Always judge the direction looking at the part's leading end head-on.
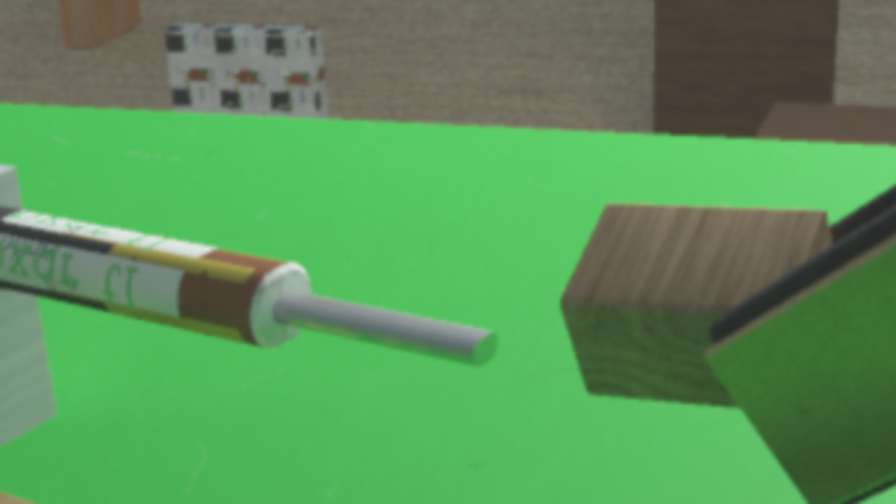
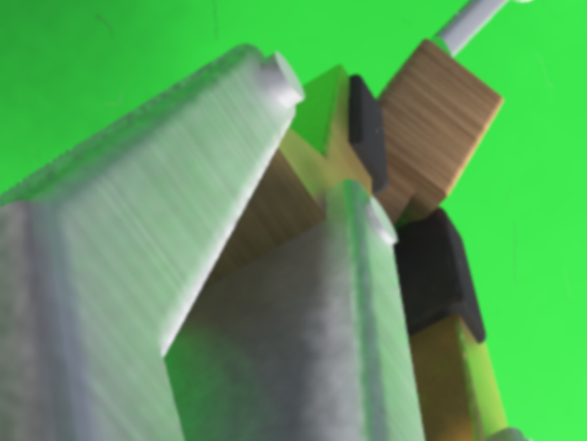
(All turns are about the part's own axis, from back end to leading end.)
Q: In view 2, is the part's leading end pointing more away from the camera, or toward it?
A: away
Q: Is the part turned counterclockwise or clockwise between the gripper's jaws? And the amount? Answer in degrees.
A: 23 degrees clockwise
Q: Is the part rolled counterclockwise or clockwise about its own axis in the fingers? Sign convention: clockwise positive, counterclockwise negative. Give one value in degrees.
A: 23
